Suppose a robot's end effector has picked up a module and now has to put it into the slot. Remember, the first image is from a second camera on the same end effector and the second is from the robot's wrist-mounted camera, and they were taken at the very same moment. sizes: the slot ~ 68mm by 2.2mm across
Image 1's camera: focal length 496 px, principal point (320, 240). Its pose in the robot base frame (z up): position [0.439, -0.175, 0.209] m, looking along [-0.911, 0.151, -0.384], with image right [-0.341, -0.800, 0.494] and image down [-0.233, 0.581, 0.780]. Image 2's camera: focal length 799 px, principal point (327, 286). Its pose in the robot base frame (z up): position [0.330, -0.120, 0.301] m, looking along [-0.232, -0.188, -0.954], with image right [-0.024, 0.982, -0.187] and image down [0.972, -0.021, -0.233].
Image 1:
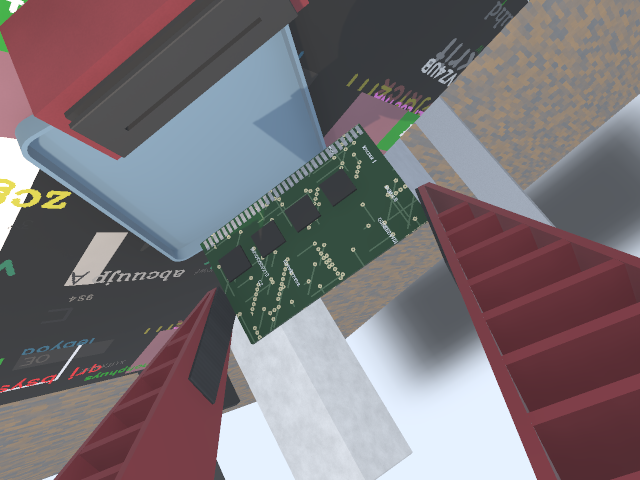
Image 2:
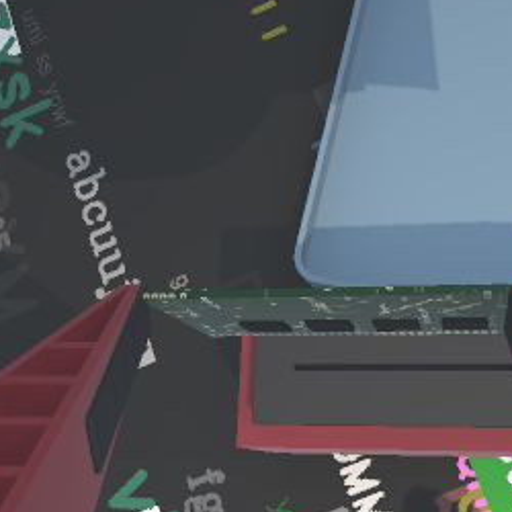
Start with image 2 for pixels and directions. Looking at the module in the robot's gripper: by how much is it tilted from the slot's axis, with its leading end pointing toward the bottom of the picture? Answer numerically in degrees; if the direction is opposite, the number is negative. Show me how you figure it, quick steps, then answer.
Leading end at (351, 331)
30 mm back along its center line: (327, 303)
If it were straight, that would be at (327, 303)
The difference has a component of 0.0 px toward the top of the picture
At about 5.09 px/mm, that's 0.0 / 5.09 = 0.0 mm
Its tail end leans asin(0.0 / 30) = 0° that way
So: 0
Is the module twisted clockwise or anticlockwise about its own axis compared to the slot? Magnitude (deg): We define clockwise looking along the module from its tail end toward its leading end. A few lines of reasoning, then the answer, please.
Across its leading end, its midline runs from (215, 333) to (497, 330)
Matched to the slot, that would run from (215, 333) to (497, 330)
So it's rolled about 0°
So: 0°
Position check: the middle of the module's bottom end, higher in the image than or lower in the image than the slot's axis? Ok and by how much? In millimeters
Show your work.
Leading end at (351, 331), slot at (403, 367)
Gap along the axis ≈ 62.4 mm
Pushed straight in, it lands at (384, 368)
Its miss has a component of 0.9 px toward the bottom of the picture
Scale that way ≈ 3.3 px/mm
Offset = 0.9 / 3.3 = 0.3 mm
So: Lower, 0.3 mm
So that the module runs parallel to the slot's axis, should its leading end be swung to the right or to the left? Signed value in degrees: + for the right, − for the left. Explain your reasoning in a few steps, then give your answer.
Leading end at (351, 331)
30 mm back along its center line: (327, 303)
If it were straight, that would be at (327, 303)
The difference has a component of 0.0 px to the right
At about 5.12 px/mm, that's 0.0 / 5.12 = 0.0 mm
Its tail end leans asin(0.0 / 30) = 0° that way
So: 0
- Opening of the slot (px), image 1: (191, 75)
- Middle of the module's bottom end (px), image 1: (277, 185)
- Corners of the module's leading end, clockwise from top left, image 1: (202, 241), (355, 125), (357, 127), (205, 242)
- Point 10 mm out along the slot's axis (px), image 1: (202, 93)
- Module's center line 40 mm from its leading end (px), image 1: (338, 283)
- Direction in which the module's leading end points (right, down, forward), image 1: [-0.49, -0.78, 0.38]
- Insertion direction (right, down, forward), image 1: [-0.49, -0.78, 0.38]
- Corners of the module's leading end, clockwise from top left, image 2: (215, 329), (497, 326), (497, 333), (215, 336)
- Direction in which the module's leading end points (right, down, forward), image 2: [0.19, 0.23, 0.95]
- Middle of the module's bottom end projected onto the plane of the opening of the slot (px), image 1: (202, 65)
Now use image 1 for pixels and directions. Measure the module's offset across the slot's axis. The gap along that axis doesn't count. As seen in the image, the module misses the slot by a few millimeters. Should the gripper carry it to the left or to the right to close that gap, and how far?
To the left, 5.6 mm
